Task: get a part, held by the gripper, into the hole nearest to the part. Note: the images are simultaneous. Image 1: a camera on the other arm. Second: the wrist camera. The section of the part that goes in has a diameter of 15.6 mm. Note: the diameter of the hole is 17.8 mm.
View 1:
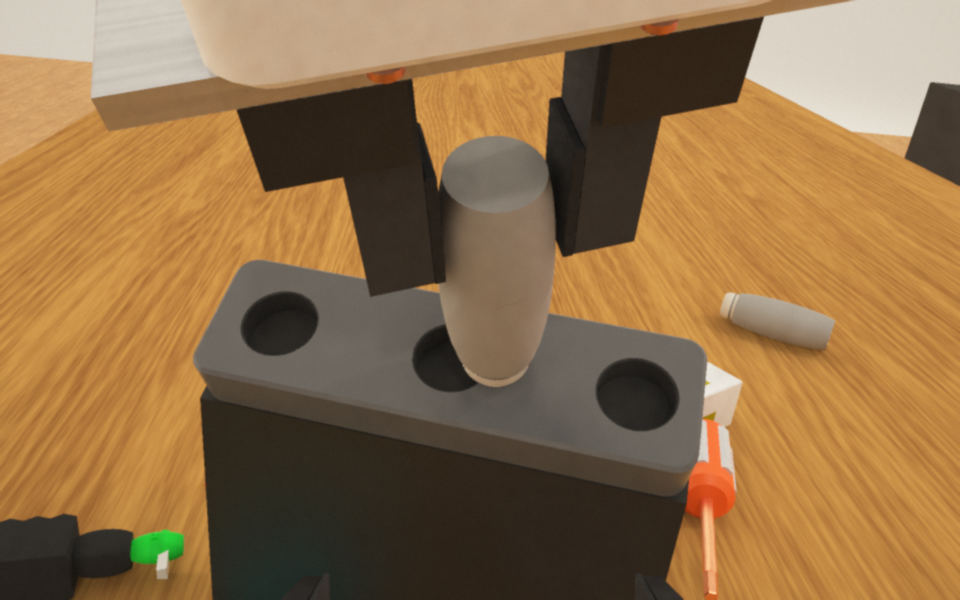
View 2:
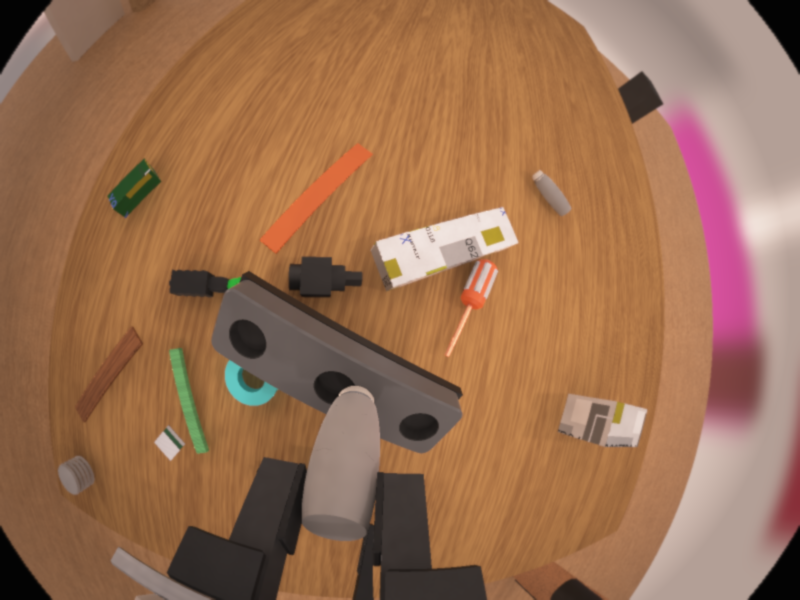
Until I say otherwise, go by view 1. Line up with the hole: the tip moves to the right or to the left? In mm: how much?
Left, 10.0 mm

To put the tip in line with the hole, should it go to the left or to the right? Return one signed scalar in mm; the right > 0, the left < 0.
-10.0

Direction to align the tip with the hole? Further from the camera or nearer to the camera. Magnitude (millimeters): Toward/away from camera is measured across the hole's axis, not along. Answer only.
Further, 1.9 mm

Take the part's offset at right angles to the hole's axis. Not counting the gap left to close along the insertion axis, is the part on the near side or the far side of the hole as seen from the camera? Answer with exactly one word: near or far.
near
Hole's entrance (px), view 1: [452, 356]
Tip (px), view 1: [496, 361]
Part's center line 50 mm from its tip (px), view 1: [495, 217]
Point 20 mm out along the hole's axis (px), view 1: [447, 307]
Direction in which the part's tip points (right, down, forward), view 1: [0.02, 0.58, 0.82]
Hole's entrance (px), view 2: [334, 389]
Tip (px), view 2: [356, 398]
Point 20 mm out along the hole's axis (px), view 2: [325, 420]
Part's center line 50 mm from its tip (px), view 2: [339, 497]
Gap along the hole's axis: 0.1 mm
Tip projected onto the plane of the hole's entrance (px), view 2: [356, 398]
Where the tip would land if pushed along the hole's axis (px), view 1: [496, 361]
